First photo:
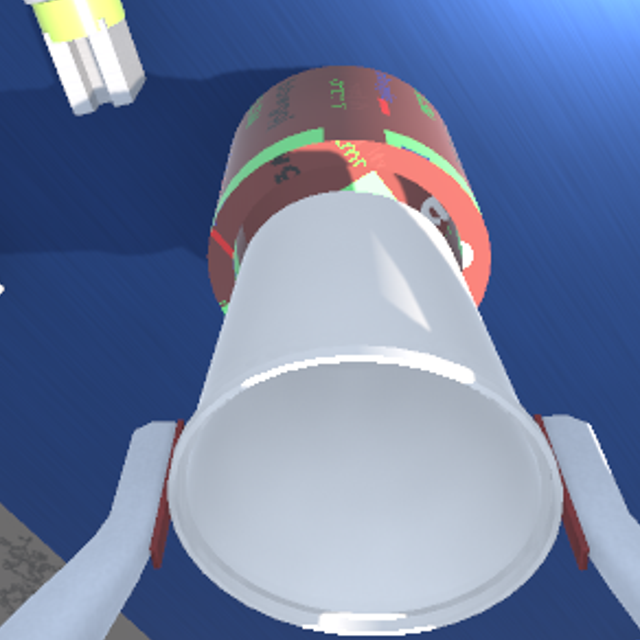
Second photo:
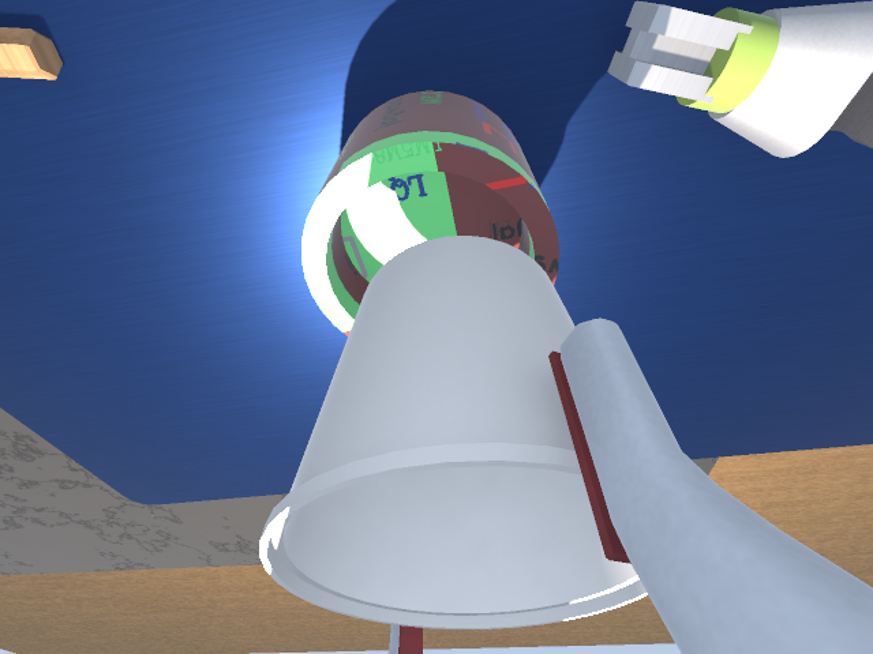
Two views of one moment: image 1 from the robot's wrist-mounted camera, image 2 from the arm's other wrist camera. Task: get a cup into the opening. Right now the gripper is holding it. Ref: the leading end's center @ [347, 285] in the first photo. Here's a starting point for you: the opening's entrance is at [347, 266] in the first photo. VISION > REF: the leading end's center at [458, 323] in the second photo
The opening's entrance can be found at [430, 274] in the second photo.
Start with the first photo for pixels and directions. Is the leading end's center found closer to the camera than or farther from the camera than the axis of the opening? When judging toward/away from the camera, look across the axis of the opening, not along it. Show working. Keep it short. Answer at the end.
The first photo: leading end at [347, 285], opening at [347, 266]
The second photo: leading end at [458, 323], opening at [430, 274]
Let g be the gap along the axis, d the offset away from the first photo's camera, and s the offset to the right in the first photo
s ≈ -0.2 mm
In the first photo it looks 4.1 mm out along the axis: 0.58 g + 0.82 d = 4.1
In the second photo it looks 11.7 mm out along the axis: 0.56 g - 0.25 d + 0.79 s = 11.7
Solving: g = 17.8 mm, d = -7.6 mm
Final answer: closer
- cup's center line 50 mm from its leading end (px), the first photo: [359, 478]
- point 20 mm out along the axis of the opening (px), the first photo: [350, 319]
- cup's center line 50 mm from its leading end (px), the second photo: [471, 533]
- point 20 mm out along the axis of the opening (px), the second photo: [429, 321]
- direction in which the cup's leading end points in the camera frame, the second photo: [0.00, -0.65, 0.76]
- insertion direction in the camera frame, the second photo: [0.00, -0.66, 0.75]
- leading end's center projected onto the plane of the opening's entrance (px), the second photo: [456, 281]
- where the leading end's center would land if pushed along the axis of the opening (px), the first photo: [344, 240]
